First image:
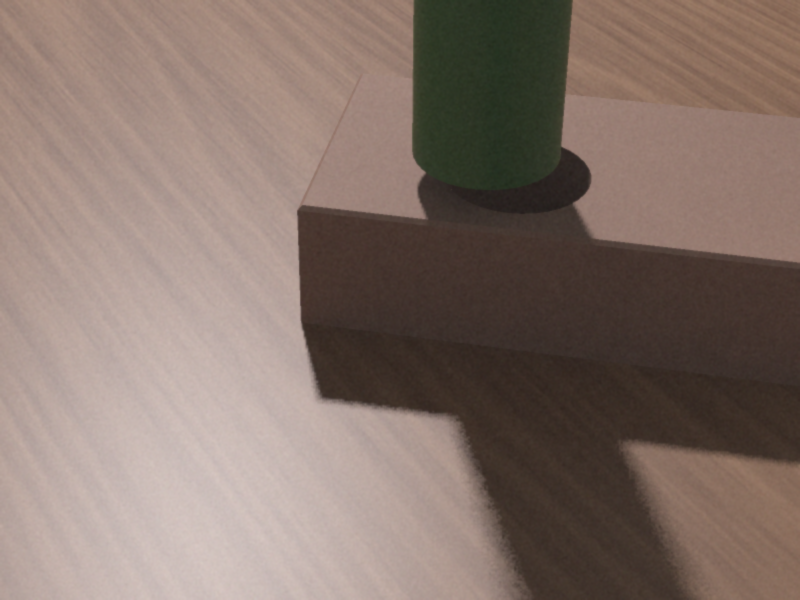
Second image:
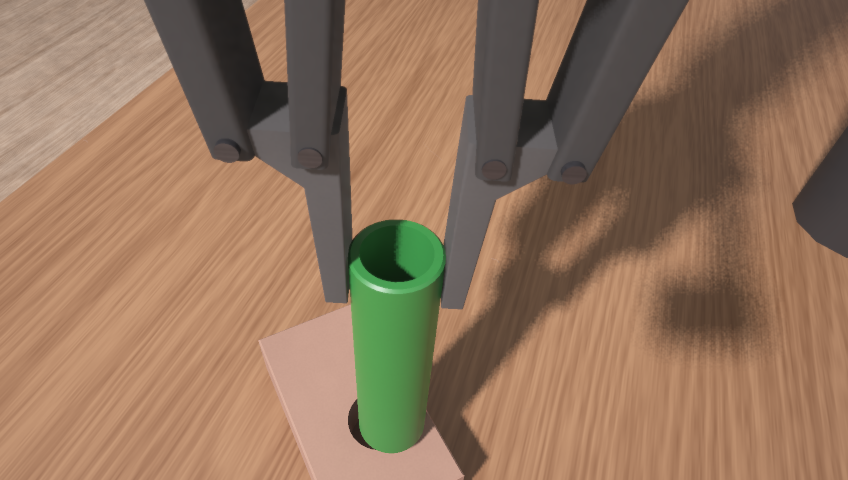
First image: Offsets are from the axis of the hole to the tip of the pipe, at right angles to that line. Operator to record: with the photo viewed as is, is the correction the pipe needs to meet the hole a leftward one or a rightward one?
Rightward
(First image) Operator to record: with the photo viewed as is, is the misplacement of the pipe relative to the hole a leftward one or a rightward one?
Leftward
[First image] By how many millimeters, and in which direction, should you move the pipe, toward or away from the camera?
2 mm away from the camera
